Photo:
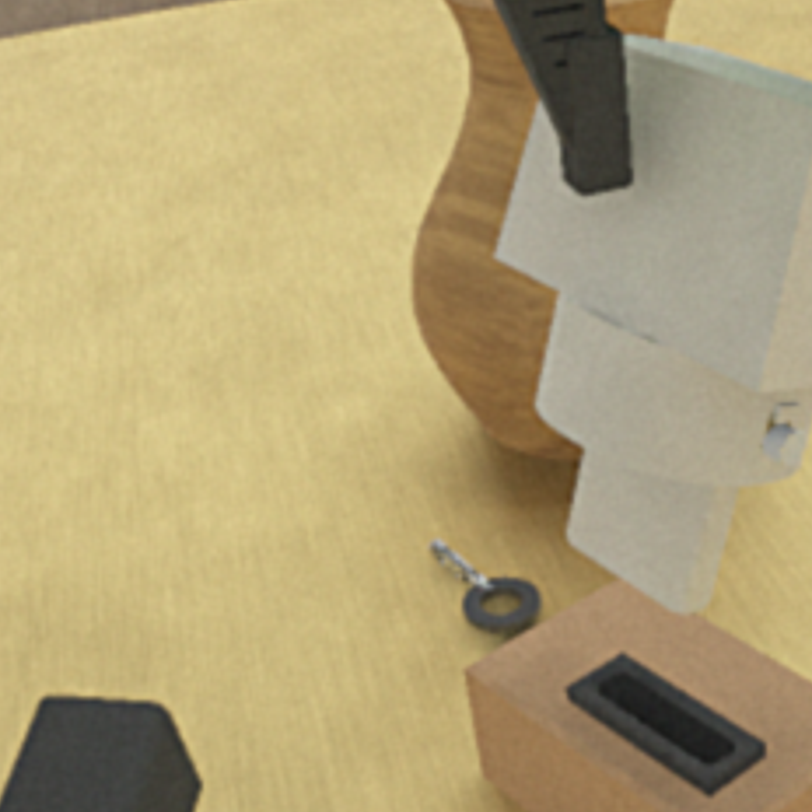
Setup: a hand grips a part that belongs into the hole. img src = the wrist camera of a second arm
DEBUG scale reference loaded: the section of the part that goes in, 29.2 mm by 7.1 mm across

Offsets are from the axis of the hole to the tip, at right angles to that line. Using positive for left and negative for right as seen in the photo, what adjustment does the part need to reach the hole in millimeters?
-3.2 mm

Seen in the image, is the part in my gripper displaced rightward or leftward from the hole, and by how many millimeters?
Leftward, 3.2 mm

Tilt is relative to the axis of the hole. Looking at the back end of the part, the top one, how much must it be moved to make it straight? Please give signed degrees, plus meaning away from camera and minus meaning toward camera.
-12°

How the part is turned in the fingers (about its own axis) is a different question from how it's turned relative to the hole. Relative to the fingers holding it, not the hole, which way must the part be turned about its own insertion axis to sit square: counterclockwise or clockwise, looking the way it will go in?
Clockwise

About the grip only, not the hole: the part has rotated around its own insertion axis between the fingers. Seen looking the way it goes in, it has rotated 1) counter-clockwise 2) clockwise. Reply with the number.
1

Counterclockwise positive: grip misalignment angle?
+21°

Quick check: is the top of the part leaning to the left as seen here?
No.
